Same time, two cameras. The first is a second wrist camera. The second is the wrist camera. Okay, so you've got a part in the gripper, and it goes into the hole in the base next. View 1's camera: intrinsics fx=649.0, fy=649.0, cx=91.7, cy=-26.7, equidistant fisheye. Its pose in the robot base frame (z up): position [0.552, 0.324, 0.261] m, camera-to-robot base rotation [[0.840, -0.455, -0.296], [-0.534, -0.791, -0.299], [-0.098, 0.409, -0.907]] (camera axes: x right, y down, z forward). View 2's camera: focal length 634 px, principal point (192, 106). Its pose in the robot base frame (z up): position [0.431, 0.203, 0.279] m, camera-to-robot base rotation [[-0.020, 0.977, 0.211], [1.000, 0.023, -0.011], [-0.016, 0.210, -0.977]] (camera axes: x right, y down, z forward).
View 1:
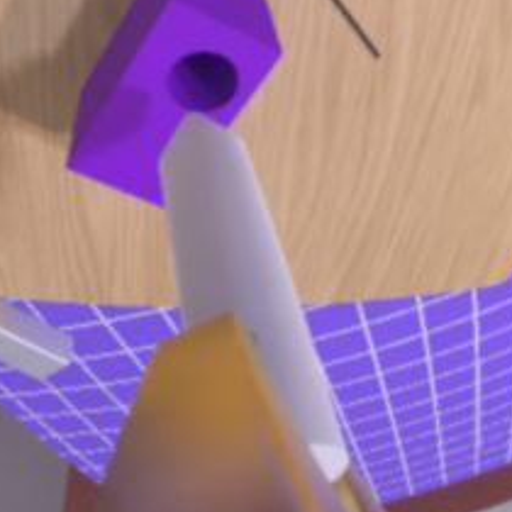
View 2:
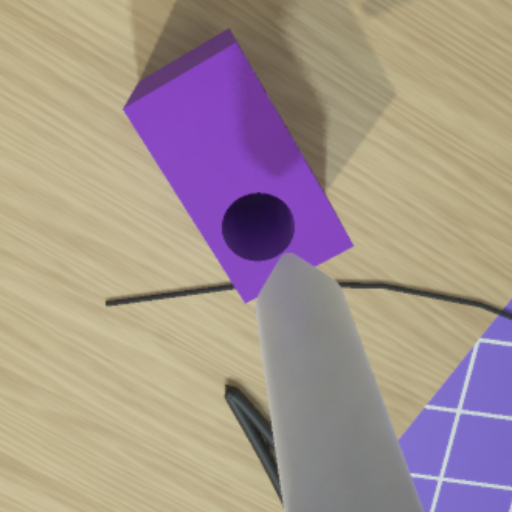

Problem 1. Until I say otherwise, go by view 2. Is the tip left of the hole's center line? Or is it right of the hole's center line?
right
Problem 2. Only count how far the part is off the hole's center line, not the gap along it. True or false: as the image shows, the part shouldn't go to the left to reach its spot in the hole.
False
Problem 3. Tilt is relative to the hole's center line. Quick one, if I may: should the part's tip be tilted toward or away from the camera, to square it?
Away
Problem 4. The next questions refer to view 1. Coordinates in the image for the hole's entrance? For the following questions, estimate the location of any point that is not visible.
(202, 82)
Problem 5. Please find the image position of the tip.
(193, 120)
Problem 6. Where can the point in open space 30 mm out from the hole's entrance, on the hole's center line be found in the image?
(207, 144)
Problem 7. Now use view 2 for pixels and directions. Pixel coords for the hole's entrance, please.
(258, 227)
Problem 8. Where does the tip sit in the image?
(288, 261)
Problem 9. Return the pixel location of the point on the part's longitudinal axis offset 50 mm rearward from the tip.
(325, 406)
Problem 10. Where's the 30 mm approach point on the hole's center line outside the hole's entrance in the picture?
(267, 272)
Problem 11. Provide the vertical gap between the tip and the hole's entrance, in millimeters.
25.5 mm
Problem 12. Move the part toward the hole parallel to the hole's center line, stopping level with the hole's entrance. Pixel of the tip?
(277, 224)
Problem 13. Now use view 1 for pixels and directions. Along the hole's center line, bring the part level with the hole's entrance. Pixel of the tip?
(190, 70)
